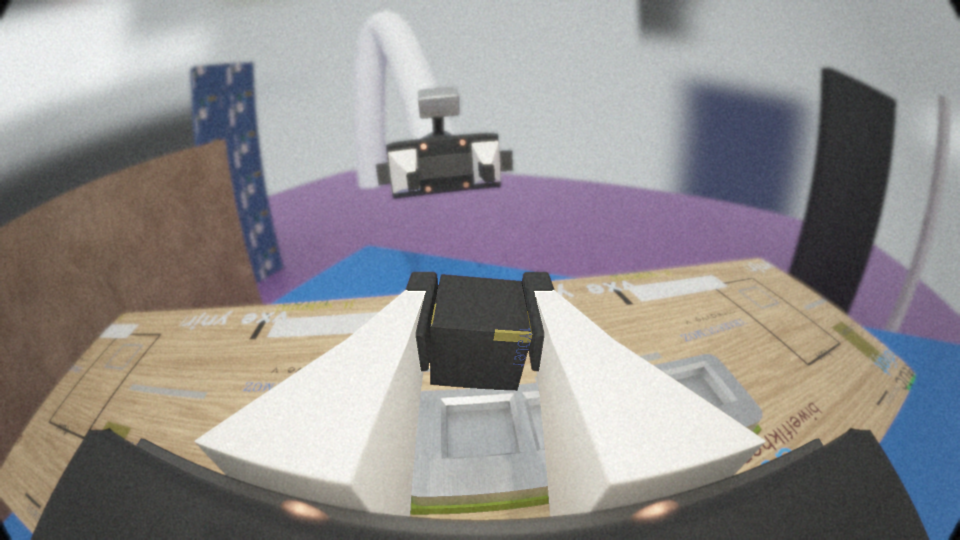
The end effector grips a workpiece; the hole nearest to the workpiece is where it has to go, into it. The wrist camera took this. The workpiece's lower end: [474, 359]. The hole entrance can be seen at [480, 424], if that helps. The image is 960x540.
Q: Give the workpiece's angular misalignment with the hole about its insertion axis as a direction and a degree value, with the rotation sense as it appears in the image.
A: clockwise 5 deg
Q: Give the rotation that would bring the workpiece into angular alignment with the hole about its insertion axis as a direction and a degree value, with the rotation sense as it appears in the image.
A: anticlockwise 5 deg
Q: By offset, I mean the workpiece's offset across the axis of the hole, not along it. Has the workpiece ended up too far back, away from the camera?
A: No
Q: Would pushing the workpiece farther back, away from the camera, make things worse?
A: No
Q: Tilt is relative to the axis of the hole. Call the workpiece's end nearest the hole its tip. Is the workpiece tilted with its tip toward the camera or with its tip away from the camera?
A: It's tilted 4° with its tip away from the camera.
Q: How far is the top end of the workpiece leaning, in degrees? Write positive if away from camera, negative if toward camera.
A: -4°
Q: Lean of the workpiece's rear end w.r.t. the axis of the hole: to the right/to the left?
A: right
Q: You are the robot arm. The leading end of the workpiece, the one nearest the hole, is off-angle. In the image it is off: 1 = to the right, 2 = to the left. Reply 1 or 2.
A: 2
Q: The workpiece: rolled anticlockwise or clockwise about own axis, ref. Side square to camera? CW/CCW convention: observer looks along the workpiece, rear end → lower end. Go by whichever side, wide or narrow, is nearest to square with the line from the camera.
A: anticlockwise
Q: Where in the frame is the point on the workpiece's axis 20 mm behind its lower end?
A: [481, 302]
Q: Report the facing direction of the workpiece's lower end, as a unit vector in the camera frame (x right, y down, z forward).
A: [-0.10, 0.86, 0.49]
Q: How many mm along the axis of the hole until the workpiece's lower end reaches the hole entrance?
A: 44 mm
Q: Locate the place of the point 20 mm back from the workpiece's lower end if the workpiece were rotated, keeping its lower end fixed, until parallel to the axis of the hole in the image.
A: [472, 299]
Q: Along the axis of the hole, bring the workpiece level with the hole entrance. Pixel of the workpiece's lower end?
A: [477, 445]
